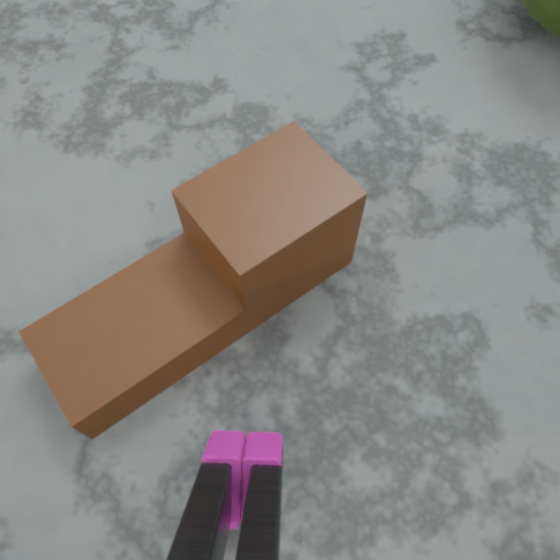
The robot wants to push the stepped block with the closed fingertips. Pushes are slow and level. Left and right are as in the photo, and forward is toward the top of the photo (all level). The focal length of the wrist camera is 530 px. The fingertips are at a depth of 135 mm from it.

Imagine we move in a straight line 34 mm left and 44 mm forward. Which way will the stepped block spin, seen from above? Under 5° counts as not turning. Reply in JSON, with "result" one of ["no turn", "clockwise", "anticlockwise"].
{"result": "clockwise"}

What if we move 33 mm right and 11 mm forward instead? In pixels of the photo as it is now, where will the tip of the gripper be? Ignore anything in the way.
(373, 421)
